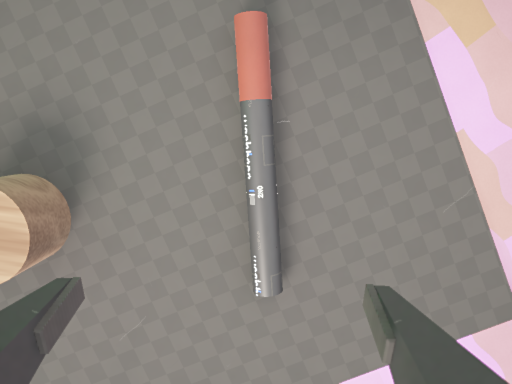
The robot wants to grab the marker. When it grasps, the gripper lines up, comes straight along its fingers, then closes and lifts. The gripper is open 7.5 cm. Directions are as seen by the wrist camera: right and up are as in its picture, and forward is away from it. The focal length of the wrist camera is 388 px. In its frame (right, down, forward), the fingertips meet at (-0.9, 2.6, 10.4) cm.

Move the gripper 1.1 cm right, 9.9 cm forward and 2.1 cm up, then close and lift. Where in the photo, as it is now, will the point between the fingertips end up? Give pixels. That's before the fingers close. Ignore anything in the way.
(259, 201)

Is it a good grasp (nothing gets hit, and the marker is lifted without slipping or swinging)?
Yes

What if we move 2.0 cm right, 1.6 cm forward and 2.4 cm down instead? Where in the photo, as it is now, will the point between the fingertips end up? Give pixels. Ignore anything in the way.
(293, 355)

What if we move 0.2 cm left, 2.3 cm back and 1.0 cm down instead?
(201, 368)
